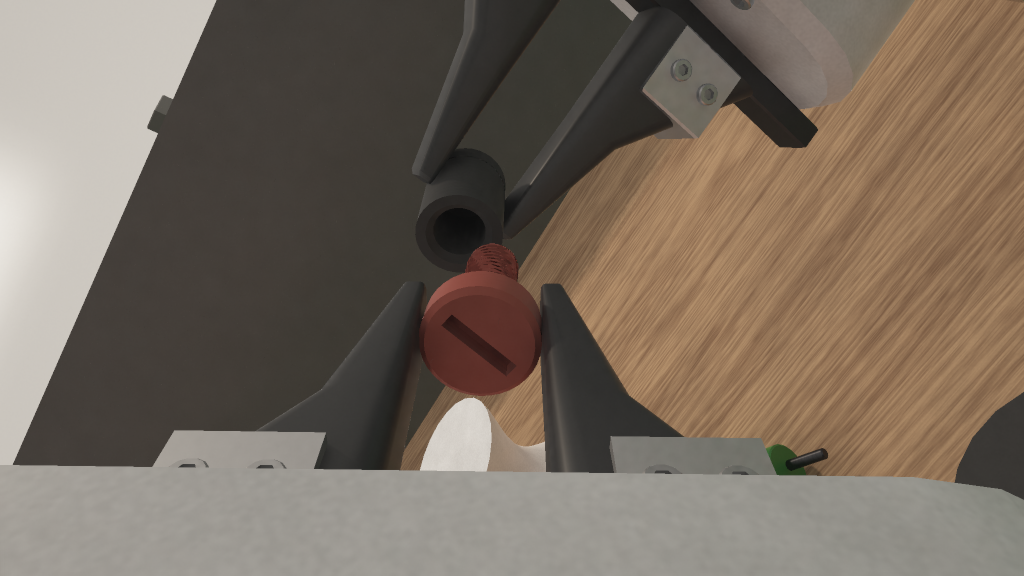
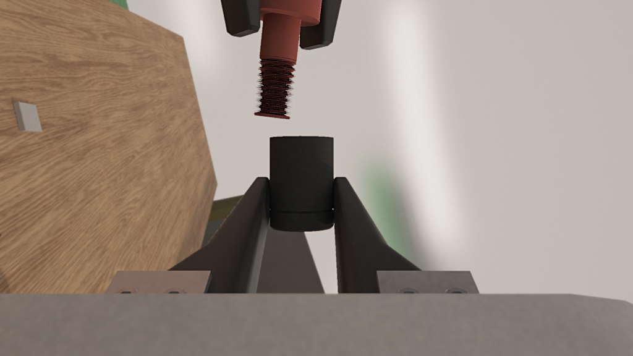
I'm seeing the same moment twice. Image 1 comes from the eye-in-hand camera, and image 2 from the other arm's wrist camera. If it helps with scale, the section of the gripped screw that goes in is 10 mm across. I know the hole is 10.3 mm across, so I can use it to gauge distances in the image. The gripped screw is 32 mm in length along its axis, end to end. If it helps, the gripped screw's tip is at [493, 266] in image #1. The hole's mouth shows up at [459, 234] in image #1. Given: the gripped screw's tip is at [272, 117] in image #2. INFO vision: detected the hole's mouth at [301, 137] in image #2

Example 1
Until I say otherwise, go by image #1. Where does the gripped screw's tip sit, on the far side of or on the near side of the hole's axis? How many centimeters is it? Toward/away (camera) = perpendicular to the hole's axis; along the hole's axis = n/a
Far side, 0.32 cm
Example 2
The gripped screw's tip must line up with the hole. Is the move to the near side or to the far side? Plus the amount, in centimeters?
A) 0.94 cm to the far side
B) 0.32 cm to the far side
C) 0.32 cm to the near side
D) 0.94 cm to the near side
C
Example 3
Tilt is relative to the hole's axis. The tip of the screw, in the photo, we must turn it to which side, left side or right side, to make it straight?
left
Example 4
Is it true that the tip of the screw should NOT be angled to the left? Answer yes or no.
no
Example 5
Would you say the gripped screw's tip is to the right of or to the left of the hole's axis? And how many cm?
Right, 0.72 cm
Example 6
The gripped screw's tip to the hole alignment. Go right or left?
Left
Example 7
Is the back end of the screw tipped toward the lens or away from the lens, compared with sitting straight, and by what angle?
Toward the lens, 8°
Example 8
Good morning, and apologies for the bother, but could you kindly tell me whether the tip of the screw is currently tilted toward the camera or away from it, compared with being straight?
Away
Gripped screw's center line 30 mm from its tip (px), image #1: [480, 339]
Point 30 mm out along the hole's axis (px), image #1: [445, 323]
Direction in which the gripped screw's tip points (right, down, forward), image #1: [0.04, -0.41, 0.91]
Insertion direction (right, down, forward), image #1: [0.01, -0.54, 0.84]
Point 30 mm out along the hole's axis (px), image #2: [301, 23]
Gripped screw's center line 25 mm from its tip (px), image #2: [282, 19]
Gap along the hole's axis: 0.53 cm
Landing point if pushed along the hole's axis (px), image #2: [272, 137]
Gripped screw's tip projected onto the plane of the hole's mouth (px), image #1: [494, 253]
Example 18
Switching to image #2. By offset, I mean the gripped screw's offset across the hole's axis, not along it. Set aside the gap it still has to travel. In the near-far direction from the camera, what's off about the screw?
It's too near the camera.
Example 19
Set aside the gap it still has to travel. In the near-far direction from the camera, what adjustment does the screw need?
Move it farther from the camera.
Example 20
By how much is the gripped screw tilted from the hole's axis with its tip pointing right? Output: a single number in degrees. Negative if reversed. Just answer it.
-6
